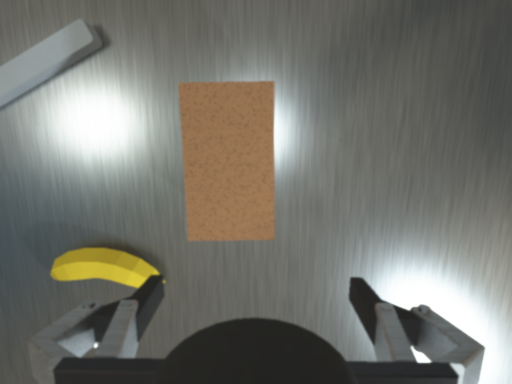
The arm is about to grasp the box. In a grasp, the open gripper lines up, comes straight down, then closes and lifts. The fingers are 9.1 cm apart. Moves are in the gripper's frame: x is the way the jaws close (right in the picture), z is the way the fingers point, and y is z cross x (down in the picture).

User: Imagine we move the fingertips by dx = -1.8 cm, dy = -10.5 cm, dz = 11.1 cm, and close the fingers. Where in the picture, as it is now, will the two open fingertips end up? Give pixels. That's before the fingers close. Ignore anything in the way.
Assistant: [176, 87] and [294, 88]

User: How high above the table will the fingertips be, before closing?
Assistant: 5.6 cm

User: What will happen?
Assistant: It's held firmly, and lifts cleanly.
